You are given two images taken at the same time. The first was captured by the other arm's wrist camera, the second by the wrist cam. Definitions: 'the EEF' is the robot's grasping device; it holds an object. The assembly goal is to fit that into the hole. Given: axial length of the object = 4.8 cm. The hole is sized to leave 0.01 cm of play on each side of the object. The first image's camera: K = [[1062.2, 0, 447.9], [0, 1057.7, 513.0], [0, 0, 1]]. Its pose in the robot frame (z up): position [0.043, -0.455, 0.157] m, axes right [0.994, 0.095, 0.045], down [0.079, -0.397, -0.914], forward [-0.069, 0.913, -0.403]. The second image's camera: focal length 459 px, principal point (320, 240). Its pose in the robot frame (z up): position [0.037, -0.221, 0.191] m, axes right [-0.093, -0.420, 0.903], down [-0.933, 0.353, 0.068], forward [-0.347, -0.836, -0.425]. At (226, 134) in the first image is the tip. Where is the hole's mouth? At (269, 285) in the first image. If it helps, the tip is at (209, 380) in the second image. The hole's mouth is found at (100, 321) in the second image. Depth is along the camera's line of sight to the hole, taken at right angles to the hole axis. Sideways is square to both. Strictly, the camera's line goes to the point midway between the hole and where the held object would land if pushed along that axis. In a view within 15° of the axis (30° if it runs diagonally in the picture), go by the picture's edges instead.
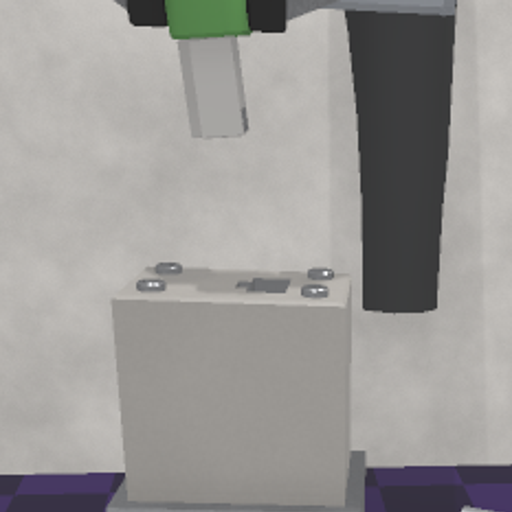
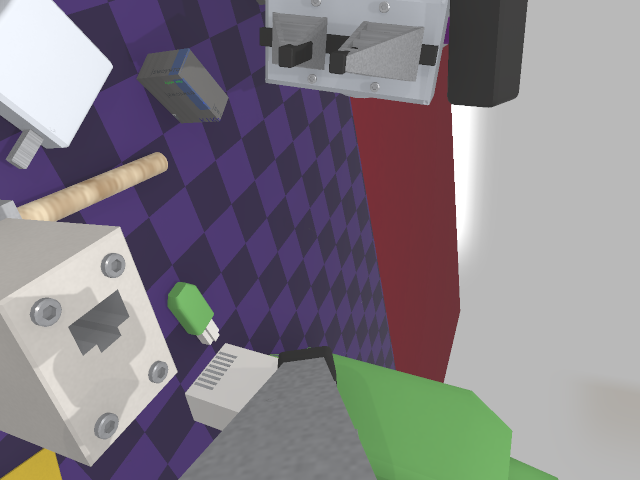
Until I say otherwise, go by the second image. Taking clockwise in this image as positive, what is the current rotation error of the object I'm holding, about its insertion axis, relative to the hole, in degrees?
-2.4°
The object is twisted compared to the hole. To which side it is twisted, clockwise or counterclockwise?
Counterclockwise
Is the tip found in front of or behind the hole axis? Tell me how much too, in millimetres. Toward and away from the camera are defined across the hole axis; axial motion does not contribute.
4 mm behind
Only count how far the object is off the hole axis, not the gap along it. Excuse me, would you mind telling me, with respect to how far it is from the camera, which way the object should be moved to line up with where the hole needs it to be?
Nearer the camera
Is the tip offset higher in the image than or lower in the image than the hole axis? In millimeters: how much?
6 mm lower
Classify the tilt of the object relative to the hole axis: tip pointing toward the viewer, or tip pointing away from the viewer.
toward
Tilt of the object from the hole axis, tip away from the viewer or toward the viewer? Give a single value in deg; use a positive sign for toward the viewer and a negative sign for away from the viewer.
4.8
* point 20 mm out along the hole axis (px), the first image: (266, 167)
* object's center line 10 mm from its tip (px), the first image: (217, 70)
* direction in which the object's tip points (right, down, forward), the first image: [0.06, 0.91, 0.41]
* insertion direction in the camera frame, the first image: [-0.05, 0.91, 0.40]
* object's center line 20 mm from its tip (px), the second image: (315, 414)
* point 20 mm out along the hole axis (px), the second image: (182, 338)
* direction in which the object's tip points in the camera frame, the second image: [-0.92, -0.16, 0.37]
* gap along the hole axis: 25 mm
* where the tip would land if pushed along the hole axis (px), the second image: (106, 354)
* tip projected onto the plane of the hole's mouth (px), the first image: (232, 282)
